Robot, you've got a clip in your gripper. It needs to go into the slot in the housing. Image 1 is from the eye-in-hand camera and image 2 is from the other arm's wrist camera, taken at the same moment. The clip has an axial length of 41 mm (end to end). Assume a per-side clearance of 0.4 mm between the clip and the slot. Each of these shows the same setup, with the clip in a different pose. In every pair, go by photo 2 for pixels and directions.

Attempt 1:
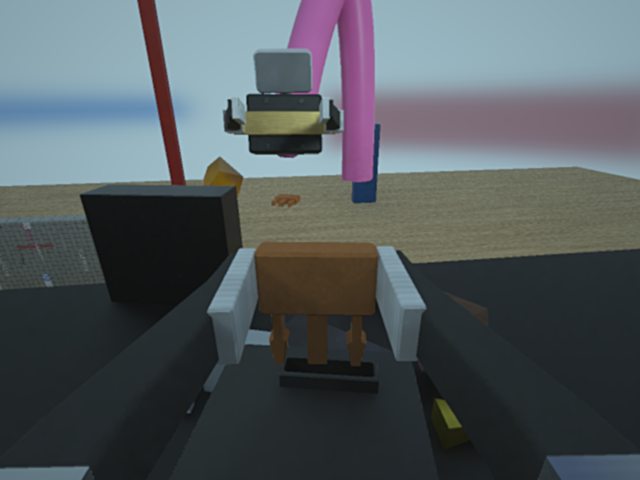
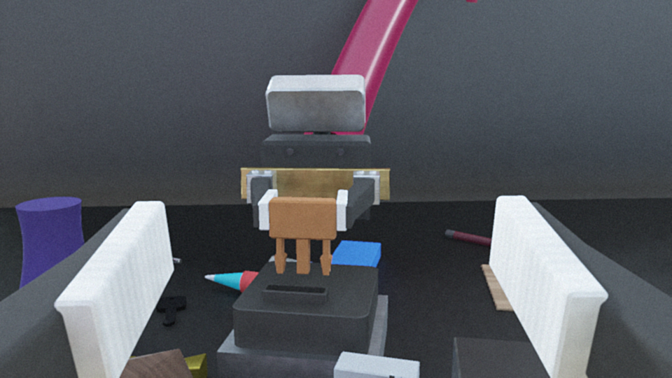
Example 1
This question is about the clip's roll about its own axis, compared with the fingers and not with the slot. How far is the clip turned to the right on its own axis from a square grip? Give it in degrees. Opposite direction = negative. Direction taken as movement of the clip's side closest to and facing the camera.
-3

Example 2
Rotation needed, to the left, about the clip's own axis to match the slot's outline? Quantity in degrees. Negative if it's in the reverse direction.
3

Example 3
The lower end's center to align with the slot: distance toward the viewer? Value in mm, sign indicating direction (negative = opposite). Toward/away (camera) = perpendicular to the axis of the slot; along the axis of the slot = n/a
3.8

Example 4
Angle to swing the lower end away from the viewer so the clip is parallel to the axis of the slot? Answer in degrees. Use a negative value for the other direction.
0
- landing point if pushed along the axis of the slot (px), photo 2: (303, 285)
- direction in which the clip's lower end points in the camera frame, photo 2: [0.00, 0.98, 0.22]

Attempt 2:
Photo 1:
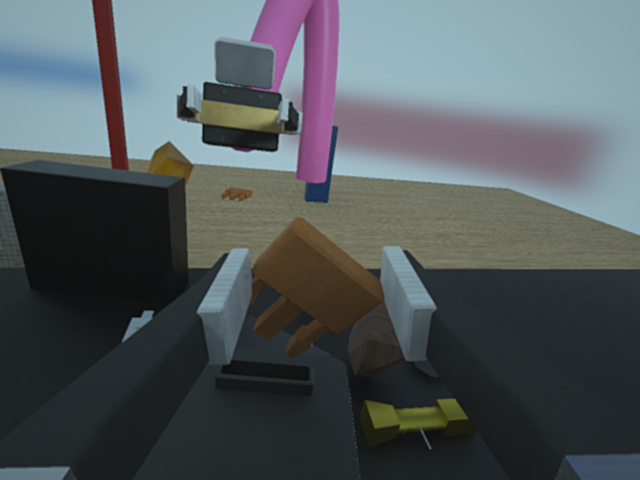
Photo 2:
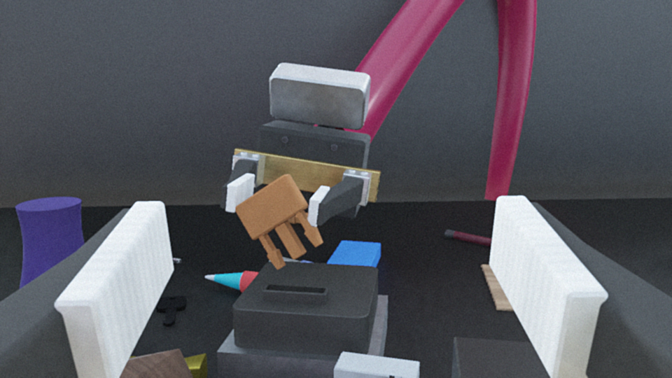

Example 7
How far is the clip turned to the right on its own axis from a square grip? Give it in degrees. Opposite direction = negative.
-9

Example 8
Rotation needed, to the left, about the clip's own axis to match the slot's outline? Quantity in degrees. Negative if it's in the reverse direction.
-4

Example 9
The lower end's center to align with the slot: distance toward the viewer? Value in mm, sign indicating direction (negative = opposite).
0.2

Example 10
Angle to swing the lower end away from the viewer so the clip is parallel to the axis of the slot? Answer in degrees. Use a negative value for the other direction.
19
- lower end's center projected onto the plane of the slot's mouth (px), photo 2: (300, 288)
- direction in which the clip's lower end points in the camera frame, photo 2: [0.52, 0.85, -0.06]
